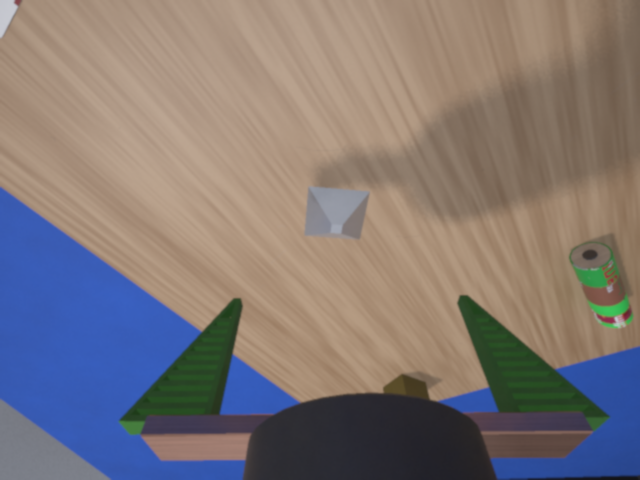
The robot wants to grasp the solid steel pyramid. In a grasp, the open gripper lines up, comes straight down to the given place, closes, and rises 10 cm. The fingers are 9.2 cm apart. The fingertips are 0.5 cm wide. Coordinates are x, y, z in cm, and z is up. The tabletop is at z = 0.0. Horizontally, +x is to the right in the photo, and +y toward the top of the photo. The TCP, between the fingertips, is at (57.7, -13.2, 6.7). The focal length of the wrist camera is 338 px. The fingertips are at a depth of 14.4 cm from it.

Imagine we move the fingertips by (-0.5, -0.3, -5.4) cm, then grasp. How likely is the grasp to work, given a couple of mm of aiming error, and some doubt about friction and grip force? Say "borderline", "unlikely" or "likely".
unlikely

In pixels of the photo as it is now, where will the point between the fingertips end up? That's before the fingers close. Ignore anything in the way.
(334, 230)
